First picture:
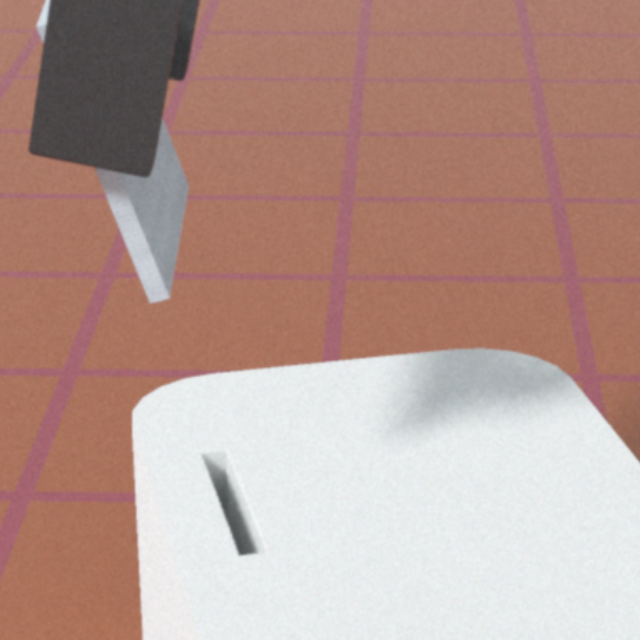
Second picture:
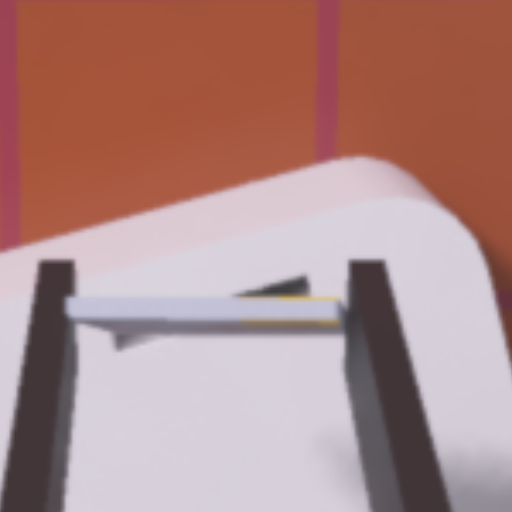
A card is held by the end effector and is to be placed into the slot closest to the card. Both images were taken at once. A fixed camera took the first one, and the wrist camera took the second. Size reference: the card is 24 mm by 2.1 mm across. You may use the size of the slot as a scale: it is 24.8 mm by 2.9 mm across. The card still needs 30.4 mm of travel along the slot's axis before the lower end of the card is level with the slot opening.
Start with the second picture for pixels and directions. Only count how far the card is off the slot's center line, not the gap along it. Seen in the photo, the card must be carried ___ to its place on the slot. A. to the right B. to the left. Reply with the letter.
B
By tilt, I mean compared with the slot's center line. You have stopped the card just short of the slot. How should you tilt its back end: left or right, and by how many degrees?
Right, 9°
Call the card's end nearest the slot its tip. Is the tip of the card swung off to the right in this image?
Yes.
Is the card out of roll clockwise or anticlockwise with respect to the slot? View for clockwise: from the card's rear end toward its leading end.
clockwise
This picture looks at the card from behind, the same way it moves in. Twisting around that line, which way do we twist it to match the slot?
Counterclockwise.
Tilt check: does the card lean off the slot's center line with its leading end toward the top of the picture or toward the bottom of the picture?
down
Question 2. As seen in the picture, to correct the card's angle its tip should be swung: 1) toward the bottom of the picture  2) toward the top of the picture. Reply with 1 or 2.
2
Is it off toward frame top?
Yes
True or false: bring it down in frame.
True
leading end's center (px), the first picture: (171,243)
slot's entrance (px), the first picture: (232,499)
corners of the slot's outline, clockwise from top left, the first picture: (201,451), (226,449), (266,551), (239,554)
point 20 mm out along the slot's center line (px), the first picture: (227,336)
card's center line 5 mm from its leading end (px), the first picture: (155,203)
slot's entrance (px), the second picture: (211,314)
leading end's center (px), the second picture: (234,325)
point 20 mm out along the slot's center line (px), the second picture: (221,355)
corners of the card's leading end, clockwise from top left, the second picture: (120,315), (349,316), (349,336), (120,335)
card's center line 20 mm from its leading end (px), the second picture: (215,315)
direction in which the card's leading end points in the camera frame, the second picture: [0.12, 0.06, 0.99]
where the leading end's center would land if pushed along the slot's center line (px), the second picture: (217,266)
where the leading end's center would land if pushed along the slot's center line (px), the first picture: (181,495)
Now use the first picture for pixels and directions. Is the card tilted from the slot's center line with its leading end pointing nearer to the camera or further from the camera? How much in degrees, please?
7° further
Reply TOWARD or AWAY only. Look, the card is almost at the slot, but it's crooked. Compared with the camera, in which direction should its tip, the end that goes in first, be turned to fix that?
TOWARD
